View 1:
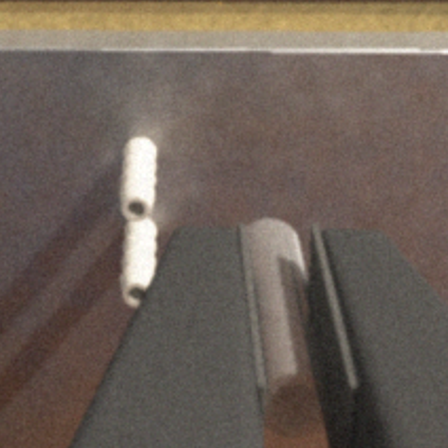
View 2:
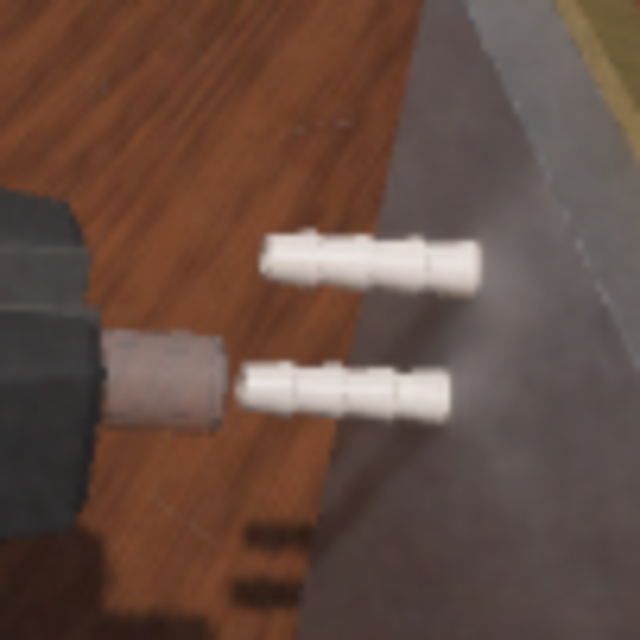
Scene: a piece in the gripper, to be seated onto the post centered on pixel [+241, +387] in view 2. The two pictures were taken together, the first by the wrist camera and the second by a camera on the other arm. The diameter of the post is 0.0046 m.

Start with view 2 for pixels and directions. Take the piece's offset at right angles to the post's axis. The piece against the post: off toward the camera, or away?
toward the camera
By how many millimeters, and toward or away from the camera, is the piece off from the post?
20 mm toward the camera.
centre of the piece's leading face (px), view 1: (268, 244)
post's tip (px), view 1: (136, 295)
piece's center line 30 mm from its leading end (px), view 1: (294, 402)
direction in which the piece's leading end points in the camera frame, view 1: [0.05, -0.28, 0.96]
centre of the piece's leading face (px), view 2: (218, 385)
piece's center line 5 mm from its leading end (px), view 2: (151, 381)
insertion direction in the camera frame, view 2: [0.98, 0.07, 0.17]
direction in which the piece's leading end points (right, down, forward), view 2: [0.98, 0.07, 0.17]
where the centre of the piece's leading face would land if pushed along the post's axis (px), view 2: (294, 389)
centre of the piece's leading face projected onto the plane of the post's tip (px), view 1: (264, 221)
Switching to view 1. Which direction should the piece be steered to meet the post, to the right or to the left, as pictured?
It should be steered to the left.
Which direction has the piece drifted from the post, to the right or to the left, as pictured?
It has drifted to the right.
